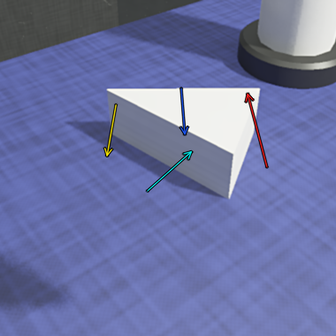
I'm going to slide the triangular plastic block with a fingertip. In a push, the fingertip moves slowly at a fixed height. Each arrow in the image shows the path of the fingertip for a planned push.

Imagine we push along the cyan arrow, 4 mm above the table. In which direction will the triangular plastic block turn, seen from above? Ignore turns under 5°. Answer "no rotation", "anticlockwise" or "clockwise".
no rotation
